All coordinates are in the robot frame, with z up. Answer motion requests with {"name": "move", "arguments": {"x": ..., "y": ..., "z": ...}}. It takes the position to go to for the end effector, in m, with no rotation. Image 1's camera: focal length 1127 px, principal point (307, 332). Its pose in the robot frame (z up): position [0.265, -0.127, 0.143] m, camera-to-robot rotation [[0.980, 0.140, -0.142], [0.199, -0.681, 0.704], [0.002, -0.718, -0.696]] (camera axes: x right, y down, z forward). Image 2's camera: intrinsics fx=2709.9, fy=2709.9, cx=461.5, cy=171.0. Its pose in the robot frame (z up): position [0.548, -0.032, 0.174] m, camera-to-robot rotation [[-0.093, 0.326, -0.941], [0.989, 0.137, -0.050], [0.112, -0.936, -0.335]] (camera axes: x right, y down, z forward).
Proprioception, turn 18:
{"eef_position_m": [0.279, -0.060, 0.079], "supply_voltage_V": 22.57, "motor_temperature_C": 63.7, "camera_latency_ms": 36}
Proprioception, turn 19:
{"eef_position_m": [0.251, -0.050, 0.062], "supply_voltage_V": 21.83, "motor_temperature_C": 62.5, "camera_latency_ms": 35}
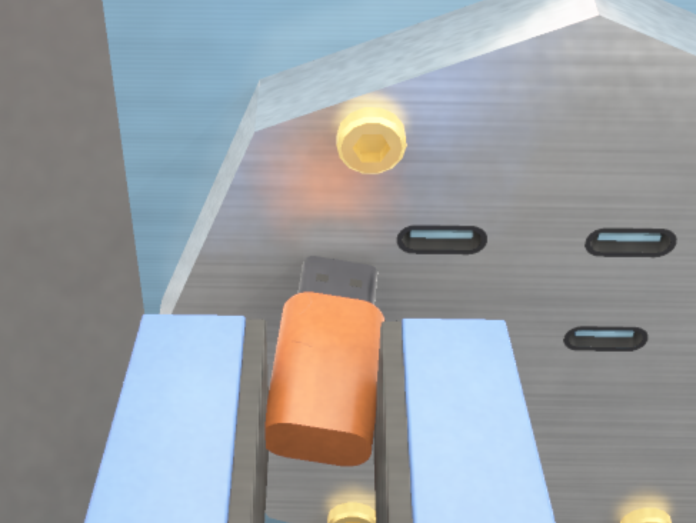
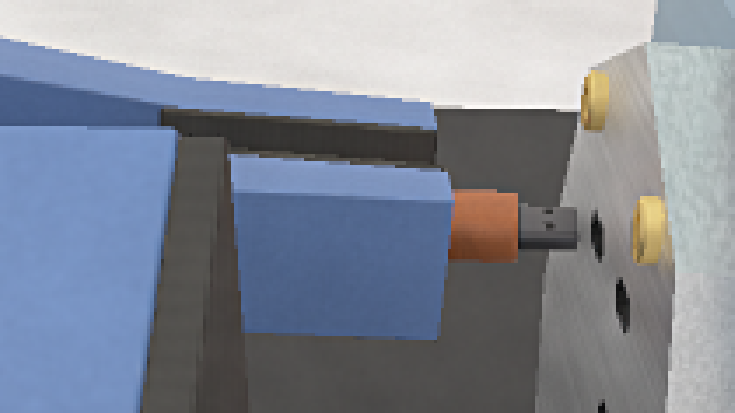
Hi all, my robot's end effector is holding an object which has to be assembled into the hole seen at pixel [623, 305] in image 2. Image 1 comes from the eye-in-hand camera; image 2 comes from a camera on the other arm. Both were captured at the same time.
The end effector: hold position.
{"name": "move", "arguments": {"x": 0.251, "y": -0.050, "z": 0.062}}
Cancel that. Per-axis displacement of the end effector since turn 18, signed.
[-0.028, 0.010, -0.017]
